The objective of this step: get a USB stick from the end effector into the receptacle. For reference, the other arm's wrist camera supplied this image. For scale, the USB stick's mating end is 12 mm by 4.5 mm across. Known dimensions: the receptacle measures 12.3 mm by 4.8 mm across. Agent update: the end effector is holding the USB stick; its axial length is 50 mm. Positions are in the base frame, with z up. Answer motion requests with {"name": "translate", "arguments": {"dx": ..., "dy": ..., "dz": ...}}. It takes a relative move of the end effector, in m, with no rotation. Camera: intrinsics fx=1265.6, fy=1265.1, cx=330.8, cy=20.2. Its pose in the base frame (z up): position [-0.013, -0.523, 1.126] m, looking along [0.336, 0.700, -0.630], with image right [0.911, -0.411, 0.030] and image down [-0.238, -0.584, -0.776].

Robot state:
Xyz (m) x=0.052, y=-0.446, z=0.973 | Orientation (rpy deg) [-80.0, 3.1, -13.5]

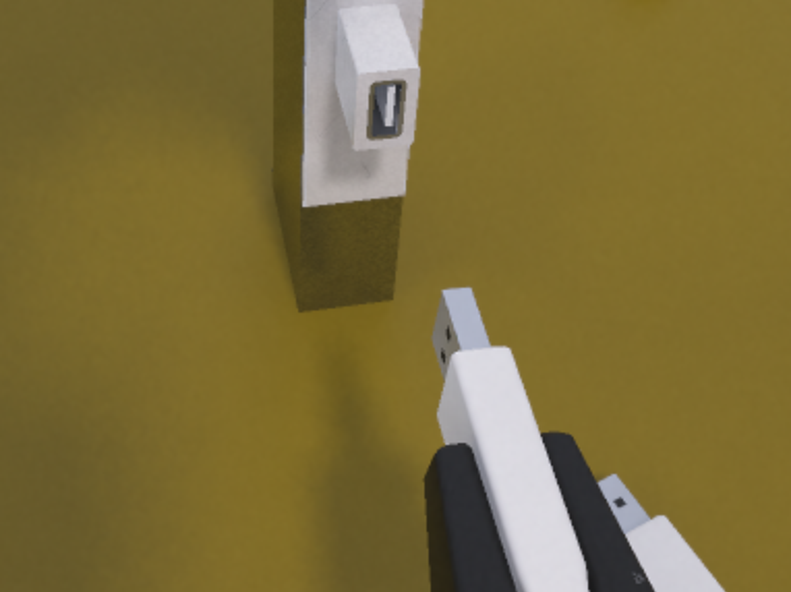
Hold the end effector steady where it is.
{"name": "translate", "arguments": {"dx": 0.000, "dy": 0.000, "dz": 0.000}}
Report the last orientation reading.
[-80.0, 3.1, -13.5]
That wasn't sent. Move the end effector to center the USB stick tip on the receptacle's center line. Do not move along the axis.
{"name": "translate", "arguments": {"dx": 0.000, "dy": 0.000, "dz": 0.000}}
